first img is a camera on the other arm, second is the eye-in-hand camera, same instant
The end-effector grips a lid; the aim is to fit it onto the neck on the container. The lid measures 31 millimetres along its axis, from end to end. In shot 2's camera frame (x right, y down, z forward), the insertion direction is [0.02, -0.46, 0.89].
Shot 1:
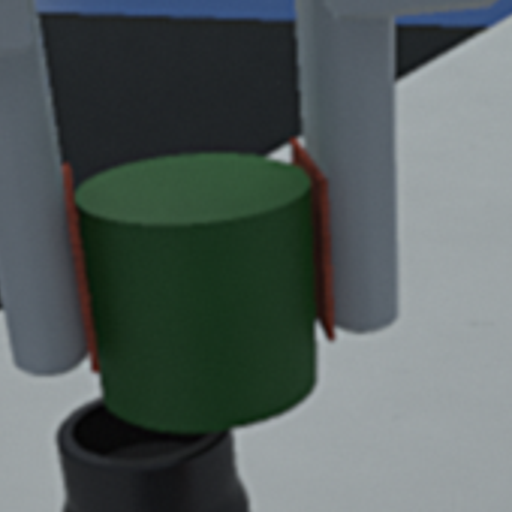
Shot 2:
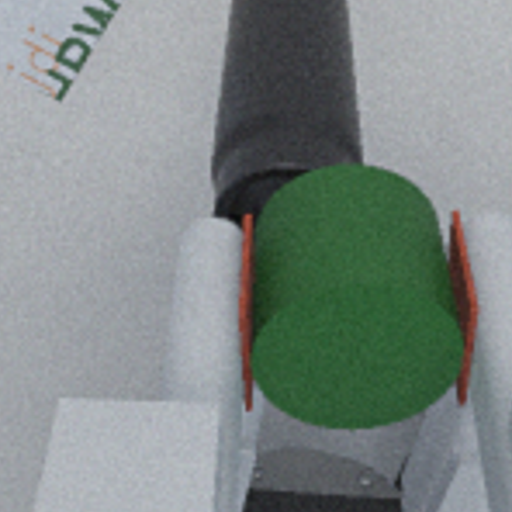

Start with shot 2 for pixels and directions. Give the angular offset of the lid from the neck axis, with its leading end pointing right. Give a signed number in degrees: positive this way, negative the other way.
-1
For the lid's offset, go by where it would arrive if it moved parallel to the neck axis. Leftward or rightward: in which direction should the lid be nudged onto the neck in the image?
Leftward
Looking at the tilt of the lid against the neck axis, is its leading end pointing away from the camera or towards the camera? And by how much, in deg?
0°
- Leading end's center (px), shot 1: (210, 382)
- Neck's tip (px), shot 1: (144, 423)
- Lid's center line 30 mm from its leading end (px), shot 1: (193, 190)
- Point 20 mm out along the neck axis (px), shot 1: (127, 302)
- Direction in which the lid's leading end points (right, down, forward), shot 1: [0.05, 0.87, 0.49]
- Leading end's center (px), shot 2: (347, 238)
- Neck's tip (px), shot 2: (287, 225)
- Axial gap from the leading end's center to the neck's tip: 5.0 mm
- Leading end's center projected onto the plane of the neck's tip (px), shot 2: (346, 221)
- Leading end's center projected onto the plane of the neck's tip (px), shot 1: (213, 411)
